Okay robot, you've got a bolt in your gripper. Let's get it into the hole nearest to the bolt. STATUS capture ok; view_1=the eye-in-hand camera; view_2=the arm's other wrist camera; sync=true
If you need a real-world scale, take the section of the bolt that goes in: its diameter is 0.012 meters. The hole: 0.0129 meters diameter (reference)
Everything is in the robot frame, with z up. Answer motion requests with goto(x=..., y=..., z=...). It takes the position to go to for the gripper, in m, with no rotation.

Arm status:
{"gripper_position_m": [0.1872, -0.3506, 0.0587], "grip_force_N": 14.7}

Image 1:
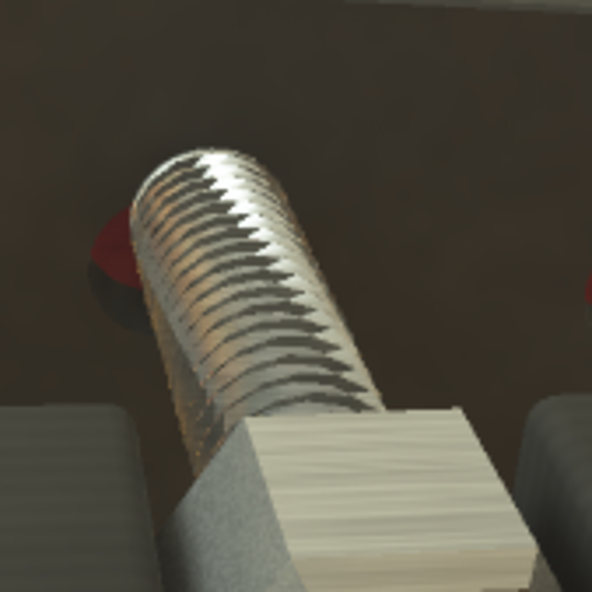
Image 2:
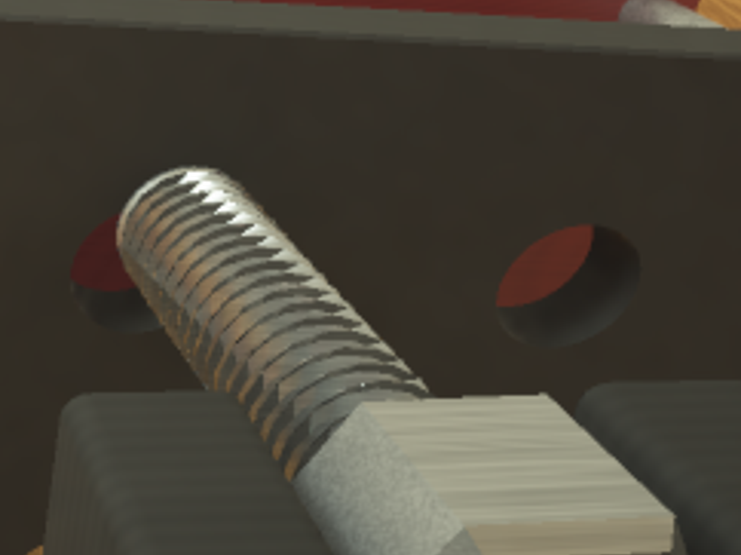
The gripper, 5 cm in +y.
goto(x=0.1872, y=-0.3006, z=0.0587)

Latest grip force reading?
14.7 N
